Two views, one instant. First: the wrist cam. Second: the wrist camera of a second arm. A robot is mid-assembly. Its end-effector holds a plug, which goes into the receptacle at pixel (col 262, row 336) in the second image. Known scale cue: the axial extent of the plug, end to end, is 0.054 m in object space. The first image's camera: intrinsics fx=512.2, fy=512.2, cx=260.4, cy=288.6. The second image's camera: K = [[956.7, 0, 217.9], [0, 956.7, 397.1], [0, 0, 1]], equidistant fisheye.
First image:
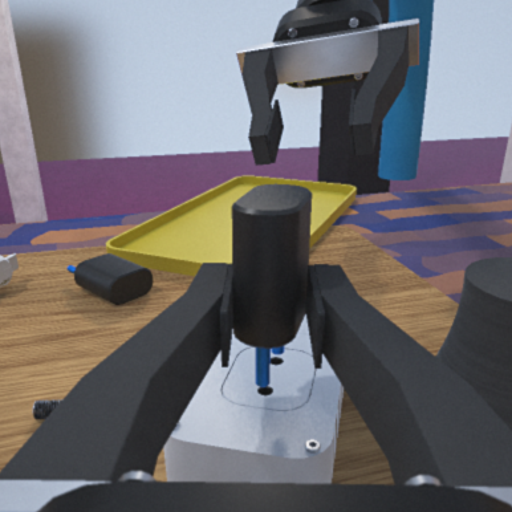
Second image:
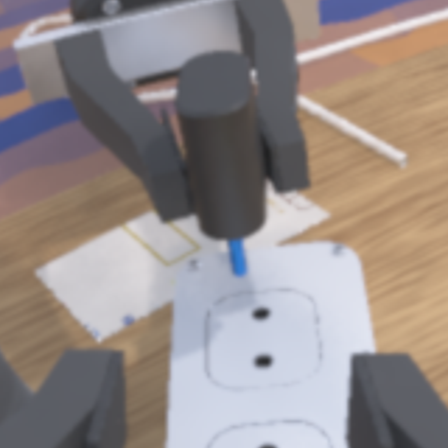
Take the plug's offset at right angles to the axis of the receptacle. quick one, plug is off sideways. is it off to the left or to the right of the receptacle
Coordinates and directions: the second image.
to the left
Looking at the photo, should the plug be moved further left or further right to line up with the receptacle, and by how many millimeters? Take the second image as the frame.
Further right, 2.2 mm
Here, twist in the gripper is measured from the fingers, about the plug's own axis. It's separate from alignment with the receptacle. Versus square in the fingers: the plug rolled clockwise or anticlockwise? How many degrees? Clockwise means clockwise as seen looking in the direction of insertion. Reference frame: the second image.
Clockwise, 15 degrees
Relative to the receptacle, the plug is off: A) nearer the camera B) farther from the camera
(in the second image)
B
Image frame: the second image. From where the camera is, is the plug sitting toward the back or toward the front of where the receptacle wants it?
back
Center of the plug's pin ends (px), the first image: [270, 367]
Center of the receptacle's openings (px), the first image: [271, 375]
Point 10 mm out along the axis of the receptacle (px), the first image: [271, 351]
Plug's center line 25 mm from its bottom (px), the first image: [272, 294]
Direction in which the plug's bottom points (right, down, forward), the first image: [-0.01, 0.91, 0.40]
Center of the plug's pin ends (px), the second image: [241, 250]
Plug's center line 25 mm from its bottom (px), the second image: [229, 177]
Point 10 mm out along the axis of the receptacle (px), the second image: [258, 309]
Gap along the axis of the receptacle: 16.0 mm
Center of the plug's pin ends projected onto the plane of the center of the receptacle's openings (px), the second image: [247, 293]
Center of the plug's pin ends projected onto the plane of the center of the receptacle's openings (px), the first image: [270, 408]
